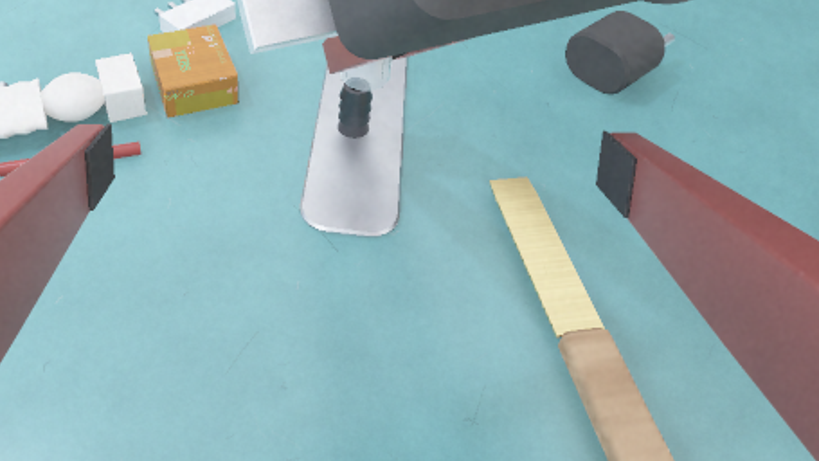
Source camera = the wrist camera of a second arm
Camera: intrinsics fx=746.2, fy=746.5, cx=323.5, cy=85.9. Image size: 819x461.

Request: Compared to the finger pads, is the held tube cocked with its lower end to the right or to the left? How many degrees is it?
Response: Hard to tell from this view: probably between 9° left and 25° right. A closer look or another angle would help.

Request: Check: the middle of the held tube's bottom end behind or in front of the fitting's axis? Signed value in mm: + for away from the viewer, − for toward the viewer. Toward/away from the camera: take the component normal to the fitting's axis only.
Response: -4.8

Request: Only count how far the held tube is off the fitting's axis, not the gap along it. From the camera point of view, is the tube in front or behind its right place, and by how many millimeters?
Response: In front, 4.8 mm
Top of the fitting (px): [356, 85]
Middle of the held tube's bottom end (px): [364, 75]
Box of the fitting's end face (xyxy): [343, 77, 370, 94]
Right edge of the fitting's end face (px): [370, 86]
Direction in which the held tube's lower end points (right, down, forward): [-0.04, 0.77, 0.64]
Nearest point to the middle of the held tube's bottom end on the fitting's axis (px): [358, 67]
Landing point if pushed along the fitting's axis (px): [362, 94]
